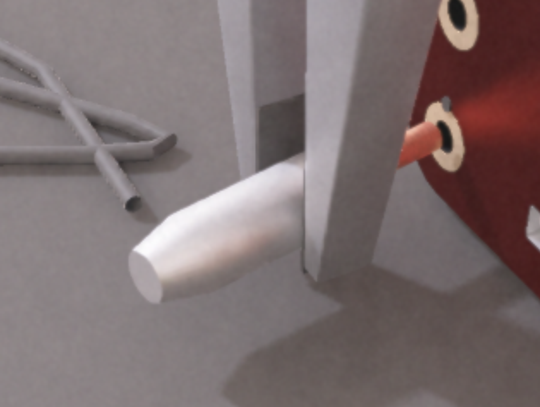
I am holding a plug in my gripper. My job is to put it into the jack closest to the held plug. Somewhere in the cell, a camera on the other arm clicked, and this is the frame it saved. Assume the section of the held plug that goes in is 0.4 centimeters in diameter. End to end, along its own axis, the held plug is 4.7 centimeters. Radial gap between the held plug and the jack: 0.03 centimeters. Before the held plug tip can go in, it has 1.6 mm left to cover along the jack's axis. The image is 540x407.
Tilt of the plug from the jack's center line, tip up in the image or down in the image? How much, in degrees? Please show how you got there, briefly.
Tip at [434, 134]
30 mm back along its center line: [256, 222]
If it were straight, that would be at [235, 198]
The difference has a component of 28.5 px down in the image
At about 8.11 px/mm, that's 28.5 / 8.11 = 3.5 mm
Its rear end leans asin(3.5 / 30) = 7° that way, so its tip points up in the image
Answer: up, 7°
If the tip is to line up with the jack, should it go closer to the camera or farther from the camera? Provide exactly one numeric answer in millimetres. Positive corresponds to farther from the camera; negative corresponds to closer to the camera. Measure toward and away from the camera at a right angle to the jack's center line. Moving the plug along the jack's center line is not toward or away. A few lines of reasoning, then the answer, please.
Tip at [434, 134], jack at [444, 136]
Gap along the axis ≈ 1.6 mm
Pushed straight in, it lands at [445, 131]
Its miss has a component of 2.4 px closer to the camera
Scale that way ≈ 3.69 px/mm
Offset = 2.4 / 3.69 = 0.7 mm
Answer: 0.7
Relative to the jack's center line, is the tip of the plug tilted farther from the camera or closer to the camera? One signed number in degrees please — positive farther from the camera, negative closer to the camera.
7
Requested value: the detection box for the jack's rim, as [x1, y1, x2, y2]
[434, 119, 453, 153]
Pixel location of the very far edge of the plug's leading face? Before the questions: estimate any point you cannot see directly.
[429, 136]
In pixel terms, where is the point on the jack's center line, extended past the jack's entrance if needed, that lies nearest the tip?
[434, 140]
